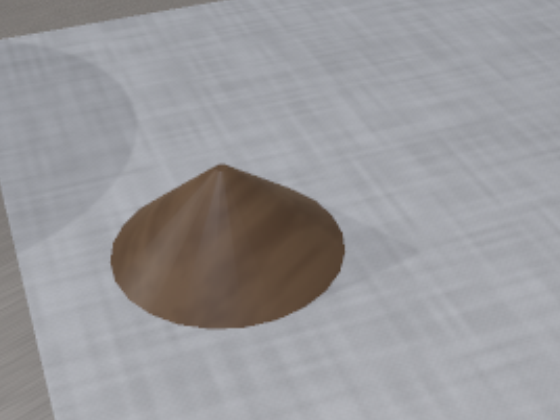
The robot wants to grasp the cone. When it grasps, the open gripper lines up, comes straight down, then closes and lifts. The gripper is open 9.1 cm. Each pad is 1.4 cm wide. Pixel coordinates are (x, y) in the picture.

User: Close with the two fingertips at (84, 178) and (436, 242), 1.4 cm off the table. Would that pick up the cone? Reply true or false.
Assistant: false
